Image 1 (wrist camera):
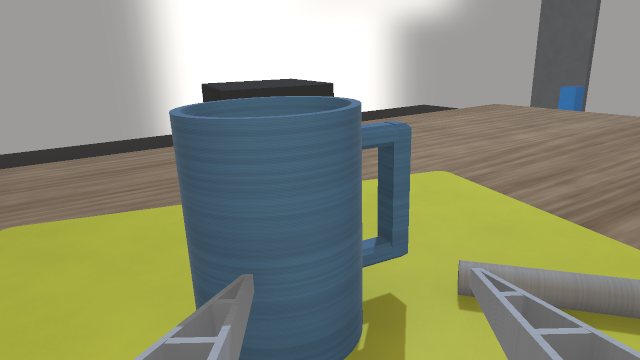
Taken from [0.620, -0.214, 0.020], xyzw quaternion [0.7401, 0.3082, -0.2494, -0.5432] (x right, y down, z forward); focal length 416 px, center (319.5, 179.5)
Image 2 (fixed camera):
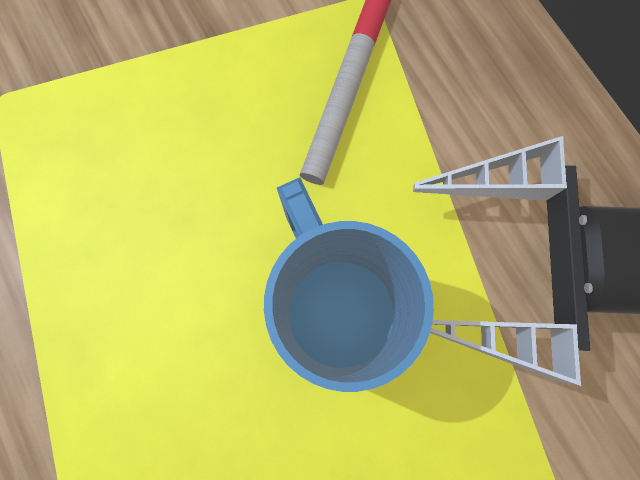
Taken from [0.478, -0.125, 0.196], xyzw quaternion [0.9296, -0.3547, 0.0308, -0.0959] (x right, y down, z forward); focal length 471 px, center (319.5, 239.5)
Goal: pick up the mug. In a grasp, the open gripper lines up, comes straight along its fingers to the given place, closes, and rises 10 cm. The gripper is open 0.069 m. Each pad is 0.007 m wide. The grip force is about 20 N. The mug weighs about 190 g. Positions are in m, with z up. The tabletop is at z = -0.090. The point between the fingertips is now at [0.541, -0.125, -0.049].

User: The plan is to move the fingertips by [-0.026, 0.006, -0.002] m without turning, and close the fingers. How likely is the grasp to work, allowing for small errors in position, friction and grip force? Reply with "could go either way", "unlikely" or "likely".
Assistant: unlikely

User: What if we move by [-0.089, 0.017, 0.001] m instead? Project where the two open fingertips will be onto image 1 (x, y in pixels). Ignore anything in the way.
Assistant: [178, 204] and [317, 200]

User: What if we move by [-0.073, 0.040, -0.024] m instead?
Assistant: [241, 244] and [374, 241]

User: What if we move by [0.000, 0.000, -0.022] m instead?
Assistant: [258, 342] and [465, 337]

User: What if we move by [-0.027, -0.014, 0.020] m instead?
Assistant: [166, 216] and [375, 210]
